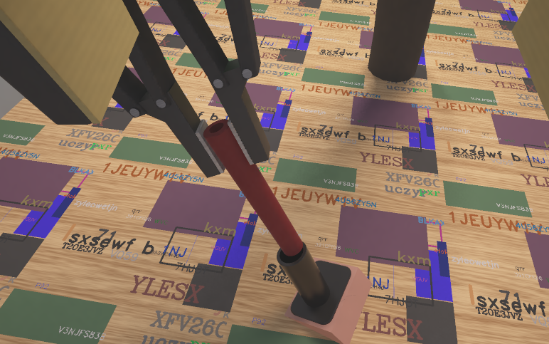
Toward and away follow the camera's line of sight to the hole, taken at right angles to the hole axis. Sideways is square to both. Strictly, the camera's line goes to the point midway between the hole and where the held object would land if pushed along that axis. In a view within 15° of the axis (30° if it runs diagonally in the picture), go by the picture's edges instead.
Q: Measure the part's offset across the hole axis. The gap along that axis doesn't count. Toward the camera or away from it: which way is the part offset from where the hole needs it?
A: Away
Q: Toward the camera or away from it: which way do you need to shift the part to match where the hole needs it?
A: Toward
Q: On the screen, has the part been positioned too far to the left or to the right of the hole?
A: It has been positioned too far to the right.
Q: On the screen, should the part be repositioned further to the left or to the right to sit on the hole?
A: It should be repositioned further to the left.
